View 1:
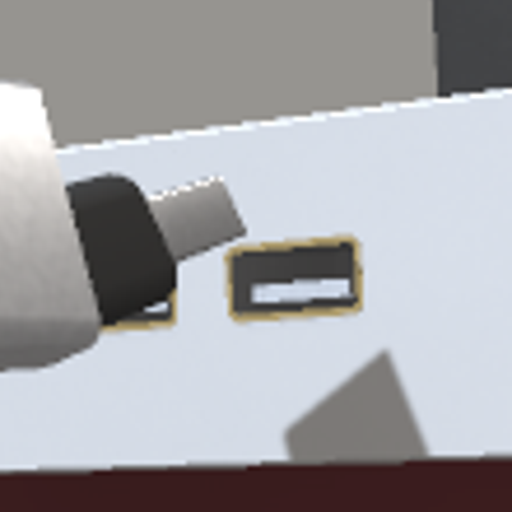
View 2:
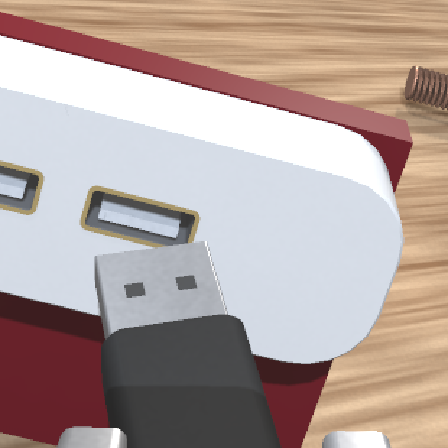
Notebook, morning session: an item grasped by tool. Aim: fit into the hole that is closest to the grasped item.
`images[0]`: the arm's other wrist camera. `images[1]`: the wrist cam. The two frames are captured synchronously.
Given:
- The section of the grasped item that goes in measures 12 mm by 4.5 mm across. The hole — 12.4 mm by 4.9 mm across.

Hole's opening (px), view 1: (293, 279)
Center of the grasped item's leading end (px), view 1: (162, 234)
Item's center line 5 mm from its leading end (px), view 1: (125, 246)
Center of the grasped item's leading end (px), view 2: (150, 261)
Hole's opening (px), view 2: (139, 220)
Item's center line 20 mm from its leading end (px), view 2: (187, 416)
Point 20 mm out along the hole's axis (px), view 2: (125, 315)
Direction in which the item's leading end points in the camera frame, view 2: [-0.22, -0.55, 0.80]
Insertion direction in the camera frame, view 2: [0.01, -0.33, 0.95]
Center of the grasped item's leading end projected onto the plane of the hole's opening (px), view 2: (158, 198)
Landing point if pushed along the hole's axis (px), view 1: (304, 234)
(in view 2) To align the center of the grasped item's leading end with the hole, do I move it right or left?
Left
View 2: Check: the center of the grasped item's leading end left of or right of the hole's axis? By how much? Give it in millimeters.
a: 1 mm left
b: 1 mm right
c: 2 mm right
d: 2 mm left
c
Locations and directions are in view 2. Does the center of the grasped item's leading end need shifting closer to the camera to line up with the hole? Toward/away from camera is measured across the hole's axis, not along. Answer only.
No
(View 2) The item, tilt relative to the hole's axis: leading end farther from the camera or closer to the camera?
Closer
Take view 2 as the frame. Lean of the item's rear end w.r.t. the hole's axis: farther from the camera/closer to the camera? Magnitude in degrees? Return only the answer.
Farther, 14°
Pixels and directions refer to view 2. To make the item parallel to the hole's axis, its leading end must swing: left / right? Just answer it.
Right
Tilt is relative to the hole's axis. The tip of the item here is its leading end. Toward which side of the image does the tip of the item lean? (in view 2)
Left
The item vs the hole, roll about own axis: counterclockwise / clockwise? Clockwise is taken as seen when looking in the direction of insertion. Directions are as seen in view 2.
Counterclockwise
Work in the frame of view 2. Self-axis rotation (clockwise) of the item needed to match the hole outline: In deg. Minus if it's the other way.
15
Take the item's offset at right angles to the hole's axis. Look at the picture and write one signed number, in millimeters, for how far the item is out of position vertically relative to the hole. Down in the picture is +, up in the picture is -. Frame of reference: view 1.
-3 mm
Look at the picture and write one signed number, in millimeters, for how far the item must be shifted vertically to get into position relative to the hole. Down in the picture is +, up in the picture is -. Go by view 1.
+3 mm
